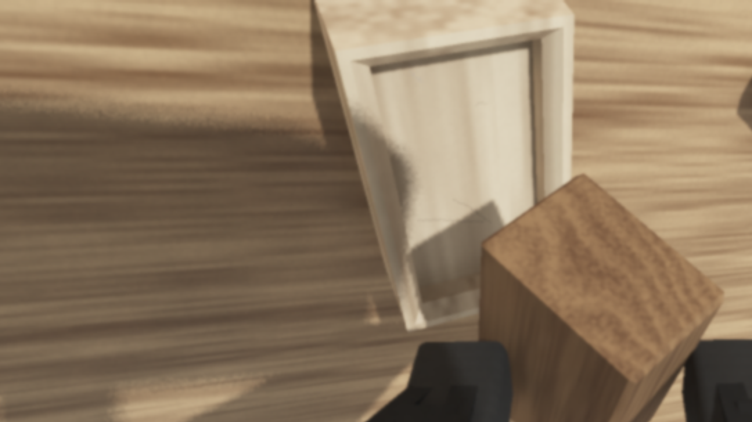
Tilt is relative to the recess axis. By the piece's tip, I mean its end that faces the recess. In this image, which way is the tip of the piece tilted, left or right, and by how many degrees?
Left, 20 degrees
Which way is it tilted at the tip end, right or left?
left
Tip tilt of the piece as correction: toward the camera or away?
As correction, the tip should be tilted 20° away from the camera.
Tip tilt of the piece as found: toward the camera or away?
As found, the tip is tilted 20° toward the camera.
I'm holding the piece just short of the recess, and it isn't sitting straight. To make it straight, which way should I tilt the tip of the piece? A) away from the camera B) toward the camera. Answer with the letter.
A
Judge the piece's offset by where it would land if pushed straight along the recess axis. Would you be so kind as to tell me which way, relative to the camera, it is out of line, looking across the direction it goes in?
Away from the camera
